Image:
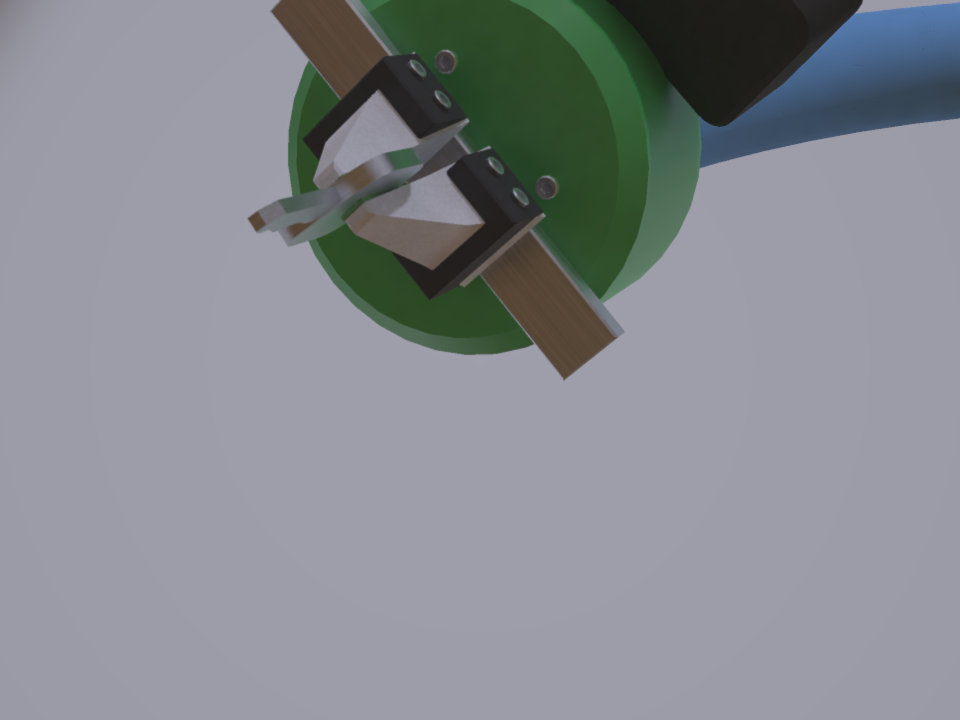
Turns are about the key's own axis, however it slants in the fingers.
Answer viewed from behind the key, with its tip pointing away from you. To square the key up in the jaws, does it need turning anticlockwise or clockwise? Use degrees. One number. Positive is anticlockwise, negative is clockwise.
-7
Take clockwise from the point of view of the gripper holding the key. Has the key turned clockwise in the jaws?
no
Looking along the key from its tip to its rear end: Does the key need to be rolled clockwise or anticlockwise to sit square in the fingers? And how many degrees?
7° anticlockwise
